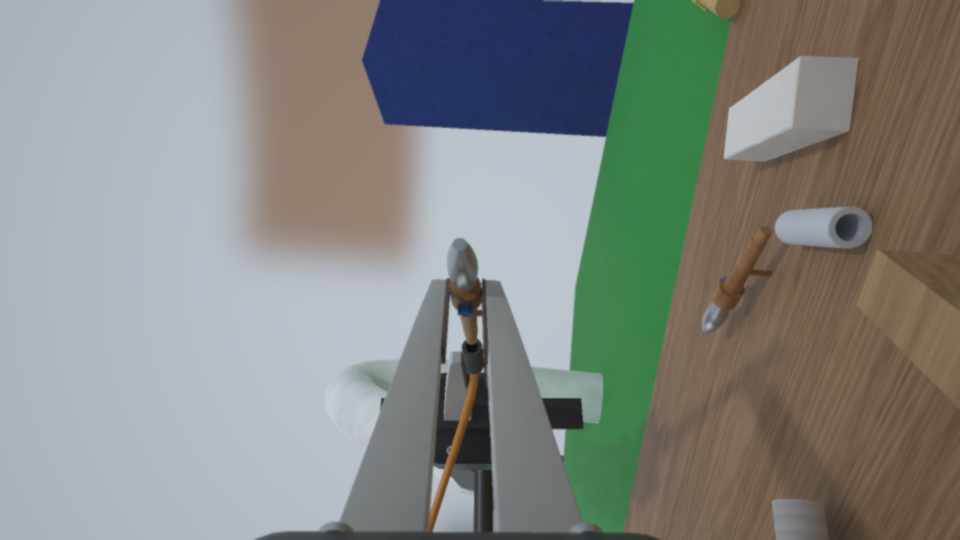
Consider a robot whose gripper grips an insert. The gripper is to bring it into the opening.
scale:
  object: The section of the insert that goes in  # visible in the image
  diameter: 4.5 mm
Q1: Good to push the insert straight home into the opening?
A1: Yes. It's lined up and straight, so push it straight in.
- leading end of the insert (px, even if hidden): (471, 339)
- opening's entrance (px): (472, 346)
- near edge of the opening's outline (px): (472, 352)
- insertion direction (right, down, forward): [0.03, 0.47, 0.88]
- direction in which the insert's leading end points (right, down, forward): [0.03, 0.47, 0.88]
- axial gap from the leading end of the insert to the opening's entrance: 8 mm
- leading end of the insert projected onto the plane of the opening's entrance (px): (472, 346)
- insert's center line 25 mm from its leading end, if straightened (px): (468, 313)
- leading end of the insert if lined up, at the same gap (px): (471, 339)
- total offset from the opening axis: 0 mm
